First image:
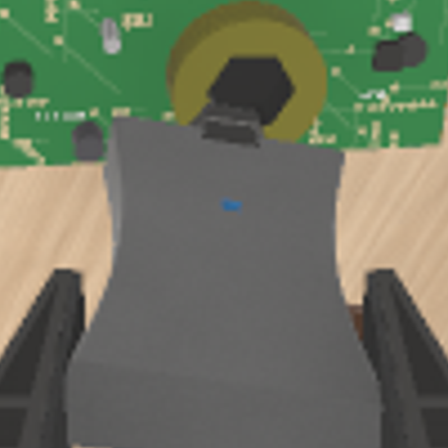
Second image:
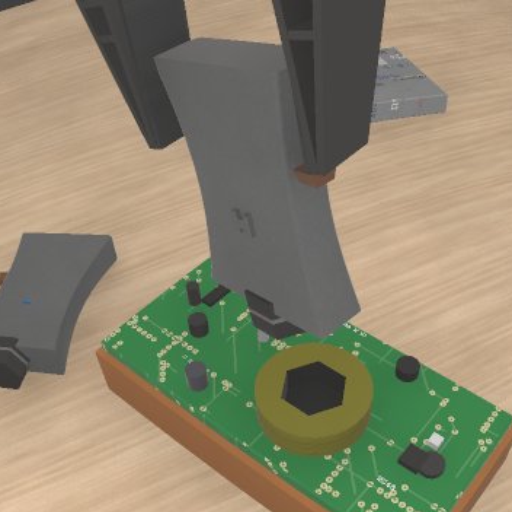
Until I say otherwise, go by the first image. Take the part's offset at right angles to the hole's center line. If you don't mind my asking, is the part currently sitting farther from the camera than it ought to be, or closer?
closer
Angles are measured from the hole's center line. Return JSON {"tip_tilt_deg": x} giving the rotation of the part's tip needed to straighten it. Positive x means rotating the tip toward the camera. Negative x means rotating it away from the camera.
{"tip_tilt_deg": 5}
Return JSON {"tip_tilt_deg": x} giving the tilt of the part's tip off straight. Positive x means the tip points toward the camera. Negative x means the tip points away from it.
{"tip_tilt_deg": -5}
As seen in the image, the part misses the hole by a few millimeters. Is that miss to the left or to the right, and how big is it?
To the left, 7.9 mm
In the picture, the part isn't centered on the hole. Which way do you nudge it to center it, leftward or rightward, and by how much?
Rightward, 7.9 mm
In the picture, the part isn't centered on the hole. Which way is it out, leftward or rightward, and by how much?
Leftward, 7.9 mm
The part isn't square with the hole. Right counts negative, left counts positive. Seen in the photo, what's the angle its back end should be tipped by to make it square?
-10°
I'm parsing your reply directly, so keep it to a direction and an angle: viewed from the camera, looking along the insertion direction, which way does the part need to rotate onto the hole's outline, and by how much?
counterclockwise 7°
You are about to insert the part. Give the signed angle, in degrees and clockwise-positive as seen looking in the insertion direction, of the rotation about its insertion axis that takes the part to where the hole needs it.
-7°
